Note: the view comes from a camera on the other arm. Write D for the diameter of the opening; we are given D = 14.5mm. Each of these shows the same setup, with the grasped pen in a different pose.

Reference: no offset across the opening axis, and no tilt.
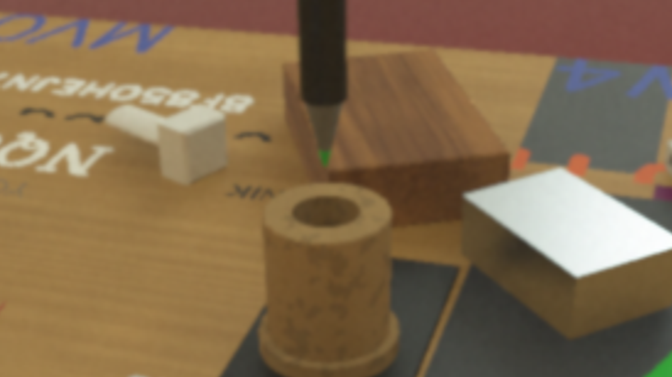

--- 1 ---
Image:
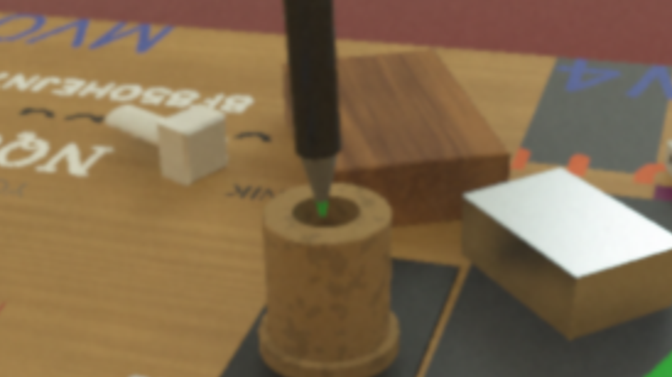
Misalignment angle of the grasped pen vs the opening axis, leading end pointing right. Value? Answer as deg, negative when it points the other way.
2

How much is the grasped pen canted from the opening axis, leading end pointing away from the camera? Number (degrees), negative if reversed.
0

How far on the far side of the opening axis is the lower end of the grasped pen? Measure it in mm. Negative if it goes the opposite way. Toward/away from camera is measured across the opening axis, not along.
-5.0

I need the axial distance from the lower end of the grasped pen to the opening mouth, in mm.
1.7 mm

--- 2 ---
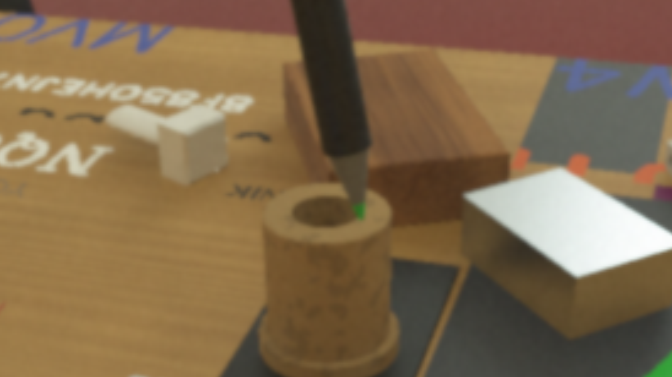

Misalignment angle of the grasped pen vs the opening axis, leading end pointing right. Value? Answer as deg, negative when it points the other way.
10

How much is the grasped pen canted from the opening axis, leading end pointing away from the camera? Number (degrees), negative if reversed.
-5

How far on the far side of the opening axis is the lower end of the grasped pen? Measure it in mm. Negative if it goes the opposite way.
-21.1

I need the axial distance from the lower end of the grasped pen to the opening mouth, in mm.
9.3 mm

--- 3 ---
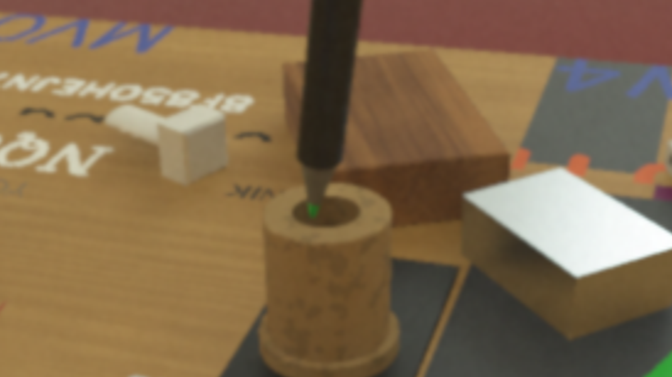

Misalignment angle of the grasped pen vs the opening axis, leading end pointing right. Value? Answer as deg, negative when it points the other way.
-6

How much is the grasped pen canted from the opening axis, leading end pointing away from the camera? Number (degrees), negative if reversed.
8

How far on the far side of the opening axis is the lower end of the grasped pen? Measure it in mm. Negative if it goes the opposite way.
-3.0

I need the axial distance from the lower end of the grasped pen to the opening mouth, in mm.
0.6 mm

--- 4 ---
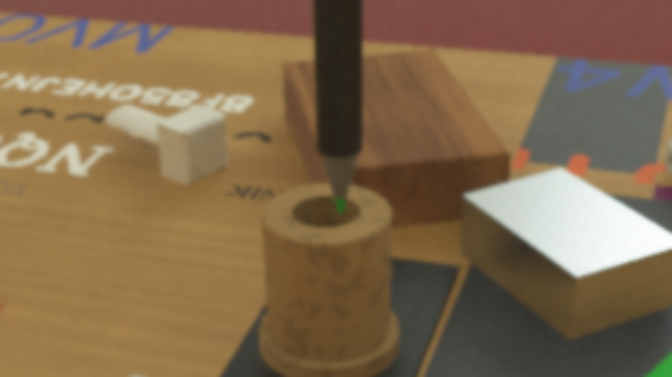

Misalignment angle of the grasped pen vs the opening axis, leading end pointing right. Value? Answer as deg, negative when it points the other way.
0

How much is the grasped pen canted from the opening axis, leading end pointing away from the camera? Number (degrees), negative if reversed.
0

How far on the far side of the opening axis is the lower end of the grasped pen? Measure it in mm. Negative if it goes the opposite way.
-1.0

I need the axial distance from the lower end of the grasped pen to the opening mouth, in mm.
0.2 mm

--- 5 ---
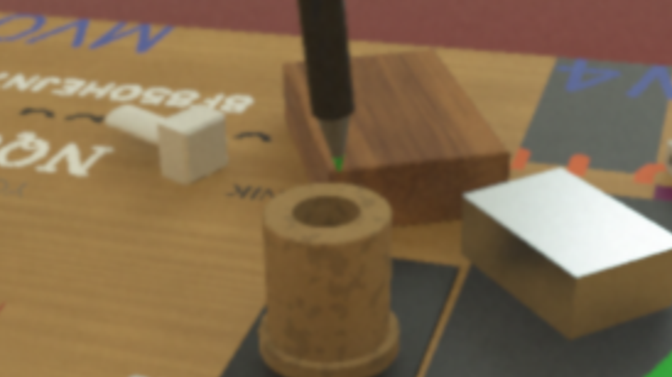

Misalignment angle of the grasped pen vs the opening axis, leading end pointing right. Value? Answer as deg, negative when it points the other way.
5

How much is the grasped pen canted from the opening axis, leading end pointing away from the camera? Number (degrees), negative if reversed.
6

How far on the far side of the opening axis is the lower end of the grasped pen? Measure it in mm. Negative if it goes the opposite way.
13.9

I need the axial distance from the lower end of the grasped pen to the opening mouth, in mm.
2.8 mm

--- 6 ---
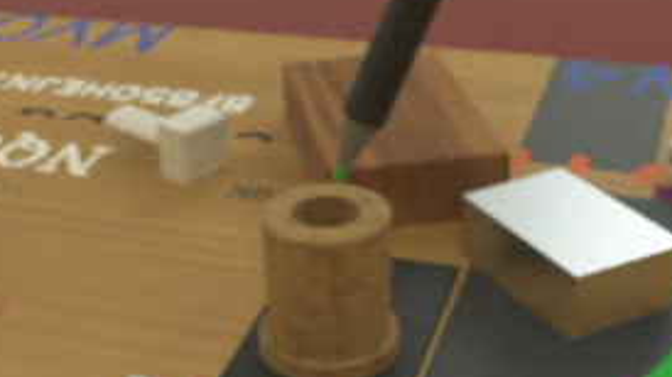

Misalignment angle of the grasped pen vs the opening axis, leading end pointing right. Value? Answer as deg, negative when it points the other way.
-23

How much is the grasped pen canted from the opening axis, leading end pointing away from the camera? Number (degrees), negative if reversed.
-5

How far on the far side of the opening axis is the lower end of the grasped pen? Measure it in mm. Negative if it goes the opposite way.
-0.2

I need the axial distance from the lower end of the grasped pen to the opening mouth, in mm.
6.9 mm

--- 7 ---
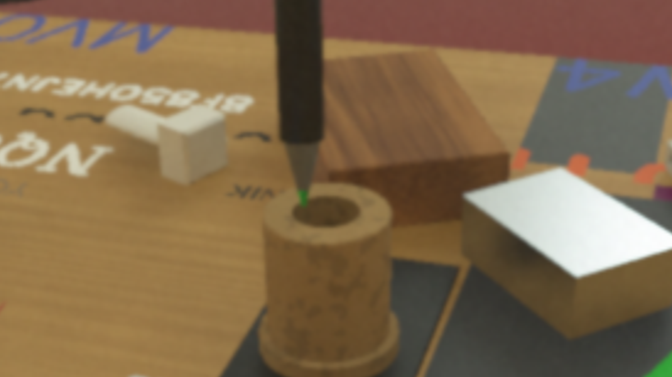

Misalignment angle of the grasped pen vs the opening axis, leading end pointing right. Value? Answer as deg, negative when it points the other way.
0

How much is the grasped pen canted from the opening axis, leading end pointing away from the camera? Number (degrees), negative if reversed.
-7

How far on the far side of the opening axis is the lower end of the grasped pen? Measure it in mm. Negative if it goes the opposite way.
1.0

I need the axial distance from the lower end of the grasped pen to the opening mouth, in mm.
1.0 mm
